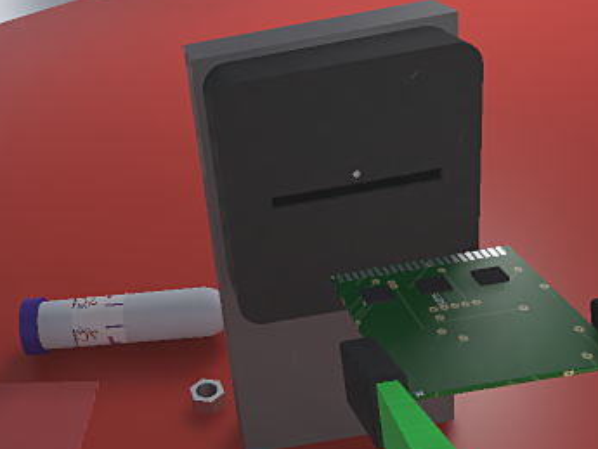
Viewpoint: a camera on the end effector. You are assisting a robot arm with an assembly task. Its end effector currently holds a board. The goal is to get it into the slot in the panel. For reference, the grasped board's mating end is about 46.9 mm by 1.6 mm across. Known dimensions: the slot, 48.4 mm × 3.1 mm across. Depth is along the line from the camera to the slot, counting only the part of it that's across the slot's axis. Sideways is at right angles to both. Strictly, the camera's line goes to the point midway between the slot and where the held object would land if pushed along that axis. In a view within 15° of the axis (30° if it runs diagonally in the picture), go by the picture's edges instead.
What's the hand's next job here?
Move the board 0.8 mm left and 15.0 mm to the near side. Then slide it straight in.

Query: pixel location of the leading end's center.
(418, 262)

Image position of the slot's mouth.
(356, 188)

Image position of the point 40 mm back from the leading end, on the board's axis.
(493, 356)

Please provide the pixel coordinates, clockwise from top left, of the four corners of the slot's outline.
(272, 198), (441, 169), (441, 178), (273, 208)

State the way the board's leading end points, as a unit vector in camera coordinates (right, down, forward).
[-0.04, -0.41, 0.91]

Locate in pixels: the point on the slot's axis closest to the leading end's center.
(386, 226)

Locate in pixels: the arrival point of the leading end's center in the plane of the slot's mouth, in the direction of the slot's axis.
(386, 222)
